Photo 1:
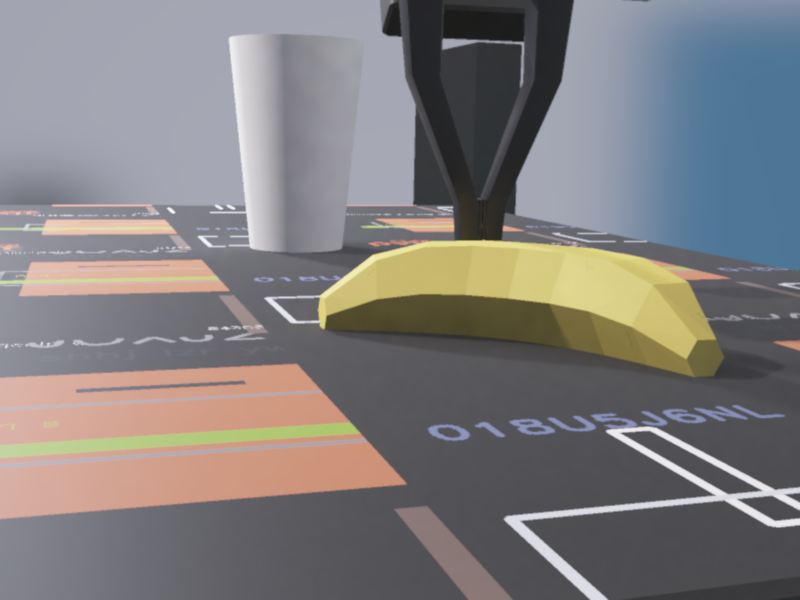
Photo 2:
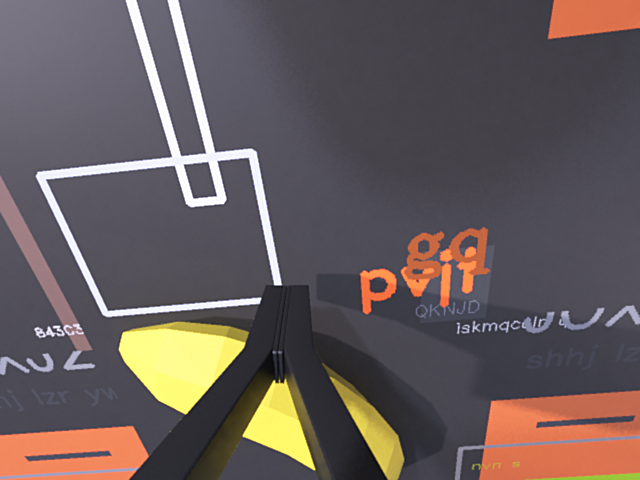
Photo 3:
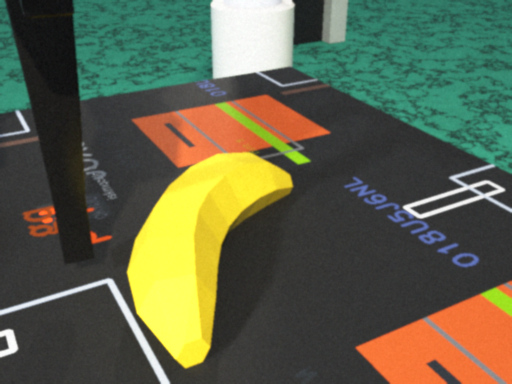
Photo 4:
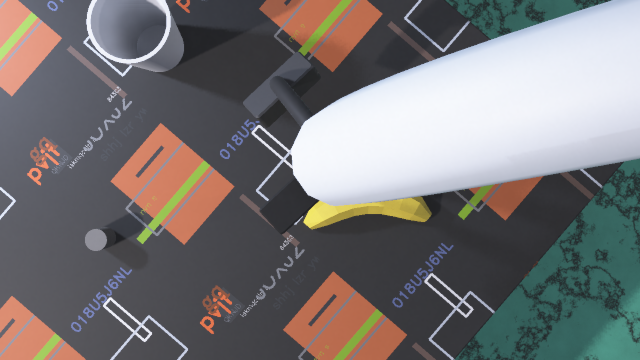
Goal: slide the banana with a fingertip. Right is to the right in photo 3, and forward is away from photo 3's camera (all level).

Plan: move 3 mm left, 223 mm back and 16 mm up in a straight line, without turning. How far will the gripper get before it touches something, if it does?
All the way
